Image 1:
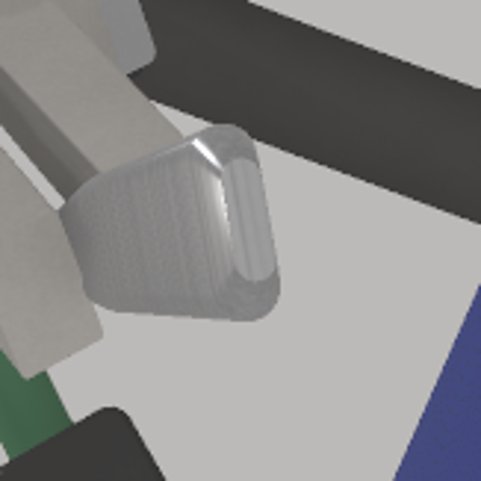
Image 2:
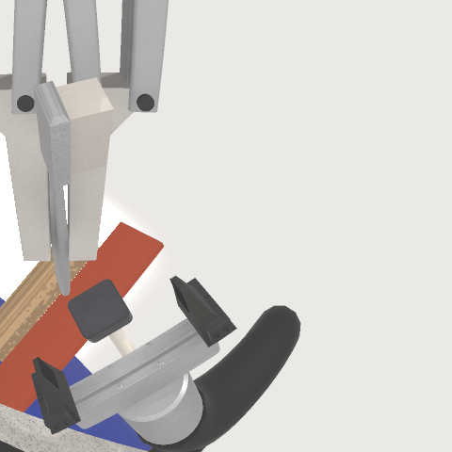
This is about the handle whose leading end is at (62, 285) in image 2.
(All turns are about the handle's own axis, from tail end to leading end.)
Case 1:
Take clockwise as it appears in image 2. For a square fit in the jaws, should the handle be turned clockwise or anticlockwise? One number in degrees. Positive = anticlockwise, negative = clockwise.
-17
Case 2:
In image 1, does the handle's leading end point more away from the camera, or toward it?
toward
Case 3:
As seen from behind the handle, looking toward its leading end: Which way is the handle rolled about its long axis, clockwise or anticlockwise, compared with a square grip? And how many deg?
17° anticlockwise
